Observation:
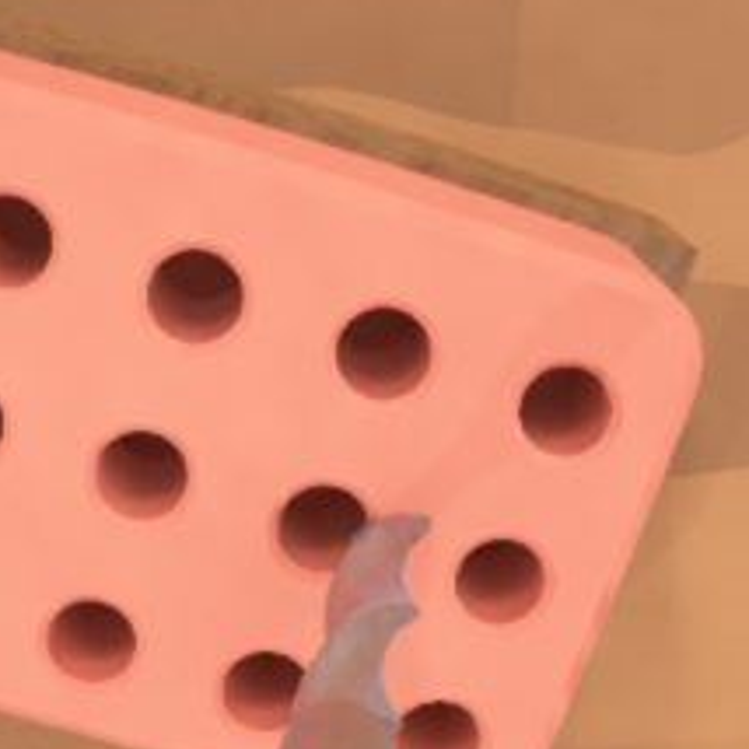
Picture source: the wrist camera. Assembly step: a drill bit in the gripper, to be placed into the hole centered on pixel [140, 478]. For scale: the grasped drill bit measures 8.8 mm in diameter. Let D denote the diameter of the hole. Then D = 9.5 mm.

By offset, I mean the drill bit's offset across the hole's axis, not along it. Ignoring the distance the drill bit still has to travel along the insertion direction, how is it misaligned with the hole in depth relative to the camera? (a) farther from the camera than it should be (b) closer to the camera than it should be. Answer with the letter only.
a
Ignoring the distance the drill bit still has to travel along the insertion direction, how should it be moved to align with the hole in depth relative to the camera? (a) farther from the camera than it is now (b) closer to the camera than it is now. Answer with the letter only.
b
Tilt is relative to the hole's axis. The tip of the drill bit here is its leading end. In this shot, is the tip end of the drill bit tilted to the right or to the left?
It's tilted to the right.
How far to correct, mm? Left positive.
25.0 mm
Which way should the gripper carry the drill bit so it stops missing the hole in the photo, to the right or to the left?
It should carry it to the left.
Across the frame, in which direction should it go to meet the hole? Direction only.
left
